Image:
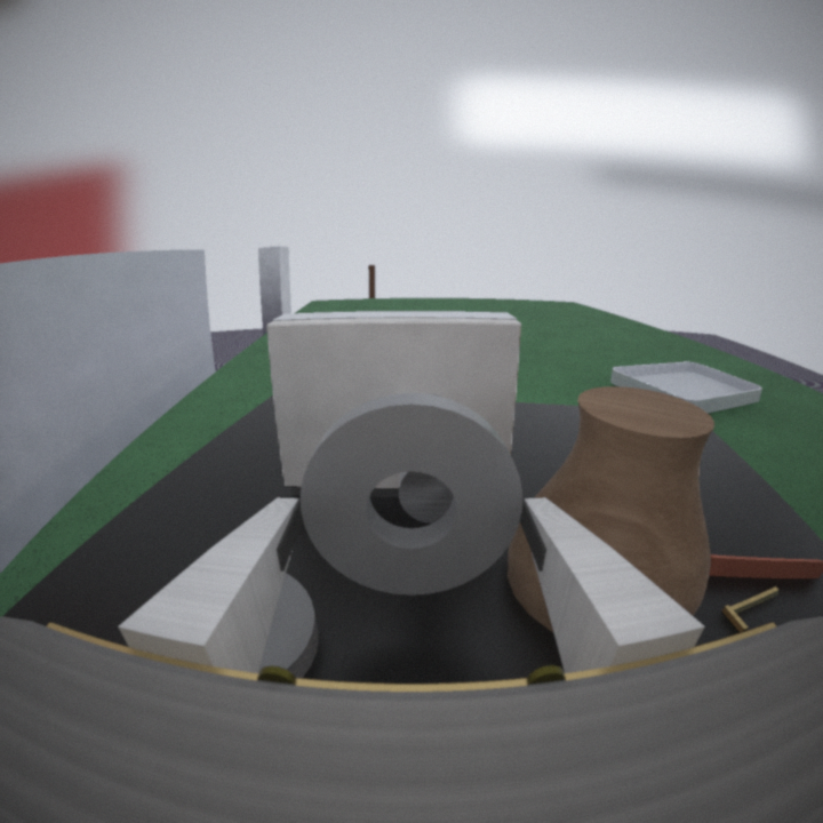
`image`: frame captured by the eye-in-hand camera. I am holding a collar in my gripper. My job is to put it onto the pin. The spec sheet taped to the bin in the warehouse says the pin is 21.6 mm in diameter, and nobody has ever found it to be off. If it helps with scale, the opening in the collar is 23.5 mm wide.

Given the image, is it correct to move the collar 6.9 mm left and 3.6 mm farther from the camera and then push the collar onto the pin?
No. That move goes the wrong way. Swing the collar's rear end 2° farther from the camera, pivoting on its leading end. Move the collar 6.9 mm right and 3.6 mm farther from the camera. Then guide it straight on.

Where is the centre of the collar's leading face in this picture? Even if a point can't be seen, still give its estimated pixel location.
(411, 493)

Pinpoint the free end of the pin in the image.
(435, 493)

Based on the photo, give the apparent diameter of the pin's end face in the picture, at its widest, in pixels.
74 px

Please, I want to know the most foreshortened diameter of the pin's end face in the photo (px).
62 px

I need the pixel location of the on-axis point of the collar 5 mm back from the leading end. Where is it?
(411, 502)

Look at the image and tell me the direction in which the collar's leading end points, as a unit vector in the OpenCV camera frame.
[0.00, -0.32, 0.95]

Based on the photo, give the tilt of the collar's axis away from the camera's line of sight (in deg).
29°

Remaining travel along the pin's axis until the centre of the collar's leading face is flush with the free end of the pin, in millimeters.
5.3 mm

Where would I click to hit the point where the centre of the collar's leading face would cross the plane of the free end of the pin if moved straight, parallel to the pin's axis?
(411, 484)
